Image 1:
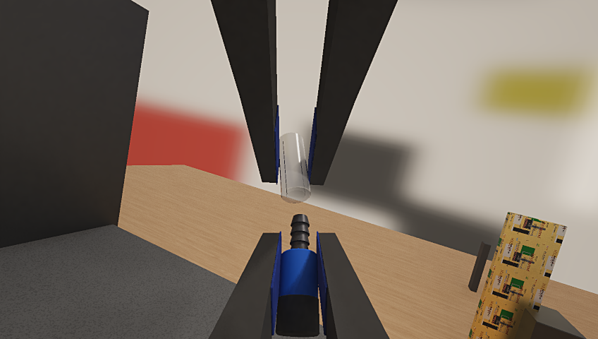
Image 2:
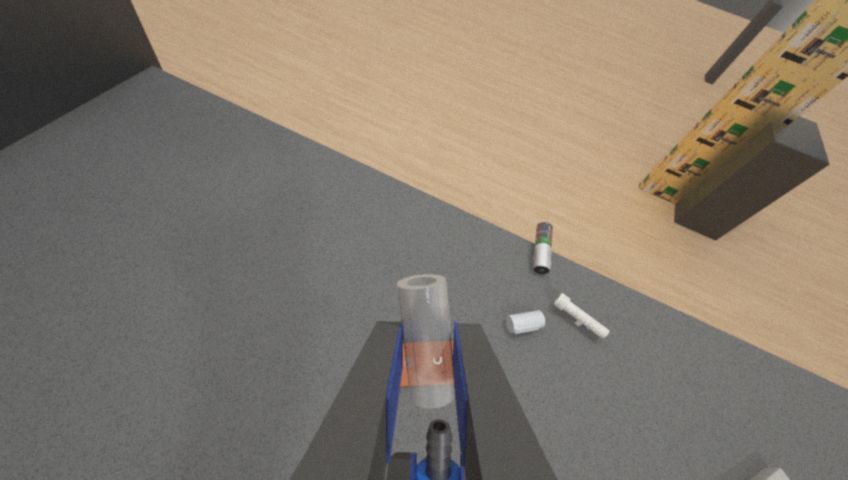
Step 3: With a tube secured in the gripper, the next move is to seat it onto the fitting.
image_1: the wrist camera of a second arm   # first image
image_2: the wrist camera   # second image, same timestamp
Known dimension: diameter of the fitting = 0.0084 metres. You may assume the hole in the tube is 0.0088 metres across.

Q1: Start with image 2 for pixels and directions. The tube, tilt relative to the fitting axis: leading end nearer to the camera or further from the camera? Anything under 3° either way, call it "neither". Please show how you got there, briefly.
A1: Leading end at [433, 394]
30 mm back along its center line: [423, 300]
If it were straight, that would be at [435, 302]
The difference has a component of 1.5 px further from the camera
At about 1.33 px/mm, that's 1.5 / 1.33 = 1.1 mm
Its tail end leans asin(1.1 / 30) = 2° that way, so its leading end points nearer to the camera
=> neither
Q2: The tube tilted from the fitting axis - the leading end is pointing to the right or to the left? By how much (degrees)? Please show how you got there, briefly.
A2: Leading end at [433, 394]
30 mm back along its center line: [423, 300]
If it were straight, that would be at [435, 302]
The difference has a component of 12.0 px to the left
At about 3.47 px/mm, that's 12.0 / 3.47 = 3.5 mm
Its tail end leans asin(3.5 / 30) = 7° that way, so its leading end points to the right
=> Right, 7°
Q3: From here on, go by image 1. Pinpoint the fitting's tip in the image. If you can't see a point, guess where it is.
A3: [300, 217]
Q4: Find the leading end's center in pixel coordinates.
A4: [296, 195]
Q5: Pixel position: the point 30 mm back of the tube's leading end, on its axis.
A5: [291, 149]
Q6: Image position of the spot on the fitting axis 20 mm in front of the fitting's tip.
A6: [301, 180]
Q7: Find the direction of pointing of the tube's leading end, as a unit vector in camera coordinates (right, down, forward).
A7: [0.09, 0.77, -0.63]
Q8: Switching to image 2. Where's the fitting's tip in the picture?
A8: [439, 426]
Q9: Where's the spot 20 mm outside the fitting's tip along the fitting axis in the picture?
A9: [441, 368]
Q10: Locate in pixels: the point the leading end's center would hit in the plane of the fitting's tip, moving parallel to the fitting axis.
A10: [432, 426]
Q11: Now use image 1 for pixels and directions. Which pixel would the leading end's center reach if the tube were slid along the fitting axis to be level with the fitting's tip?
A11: [295, 217]
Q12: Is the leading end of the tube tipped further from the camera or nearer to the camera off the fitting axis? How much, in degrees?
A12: Nearer, 2°
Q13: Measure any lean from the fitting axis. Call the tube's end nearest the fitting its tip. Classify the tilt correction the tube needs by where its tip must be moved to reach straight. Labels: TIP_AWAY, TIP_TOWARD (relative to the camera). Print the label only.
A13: TIP_AWAY
